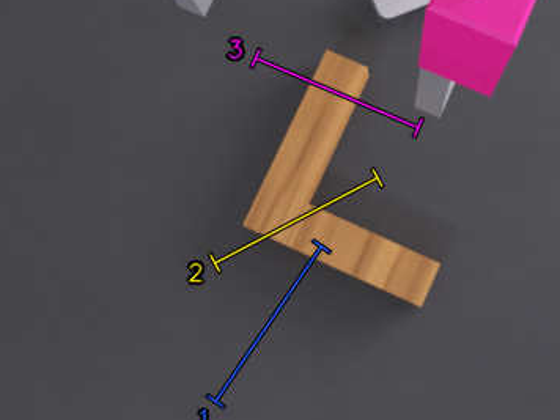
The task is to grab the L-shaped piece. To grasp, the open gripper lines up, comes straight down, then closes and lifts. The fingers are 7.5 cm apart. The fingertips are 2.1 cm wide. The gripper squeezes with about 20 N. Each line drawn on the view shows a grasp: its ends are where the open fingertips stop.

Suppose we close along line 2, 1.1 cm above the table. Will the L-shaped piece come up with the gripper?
Yes
